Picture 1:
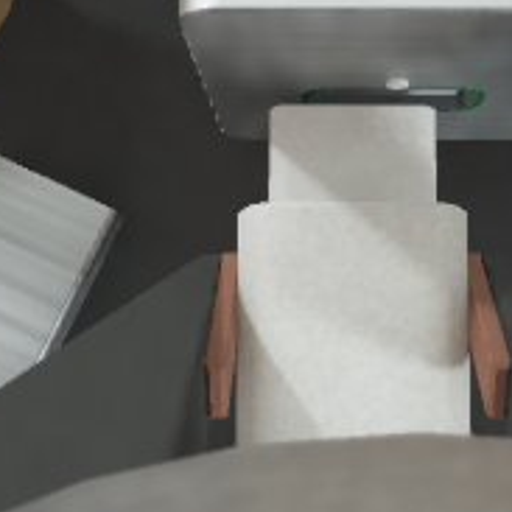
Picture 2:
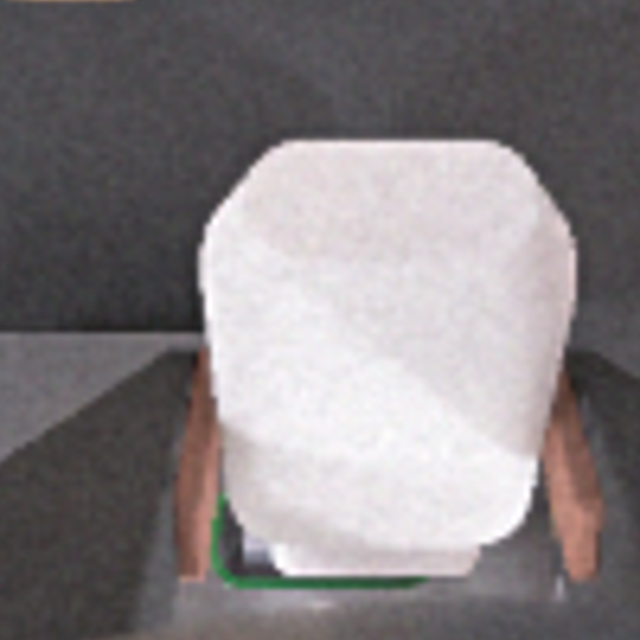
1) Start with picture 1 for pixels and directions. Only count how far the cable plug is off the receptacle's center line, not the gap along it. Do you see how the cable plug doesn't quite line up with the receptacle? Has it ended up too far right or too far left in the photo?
It's ended up too far left.

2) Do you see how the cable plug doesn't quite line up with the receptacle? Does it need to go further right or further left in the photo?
It needs to go further right.

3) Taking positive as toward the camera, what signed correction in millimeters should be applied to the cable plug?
-0.9 mm

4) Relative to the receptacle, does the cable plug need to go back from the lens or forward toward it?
Back from the lens, 0.9 mm.

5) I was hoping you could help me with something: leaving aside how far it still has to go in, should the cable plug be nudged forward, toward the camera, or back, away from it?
back
